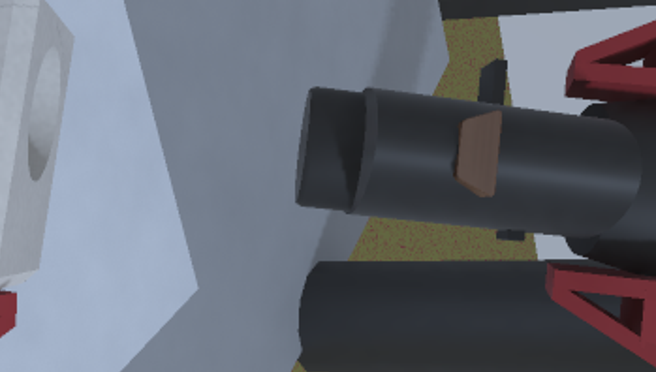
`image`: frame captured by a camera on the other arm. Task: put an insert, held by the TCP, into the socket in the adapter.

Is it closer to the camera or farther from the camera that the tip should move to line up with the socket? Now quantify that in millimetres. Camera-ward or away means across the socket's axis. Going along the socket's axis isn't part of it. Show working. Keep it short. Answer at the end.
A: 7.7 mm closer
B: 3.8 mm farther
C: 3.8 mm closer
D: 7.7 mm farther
Tip at [302, 145], socket at [45, 113]
Gap along the axis ≈ 27.5 mm
Pushed straight in, it lands at [51, 116]
Its miss has a component of 6.8 px farther from the camera
Scale that way ≈ 1.78 px/mm
Offset = 6.8 / 1.78 = 3.8 mm
Final answer: C
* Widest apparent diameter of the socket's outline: 136 px
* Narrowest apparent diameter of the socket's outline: 27 px
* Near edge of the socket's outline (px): [30, 112]
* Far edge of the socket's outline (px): [57, 115]
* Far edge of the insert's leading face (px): [299, 145]
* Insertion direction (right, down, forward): [-0.96, -0.12, -0.24]
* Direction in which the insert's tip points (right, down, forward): [-0.96, -0.12, -0.24]
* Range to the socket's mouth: 11.4 cm
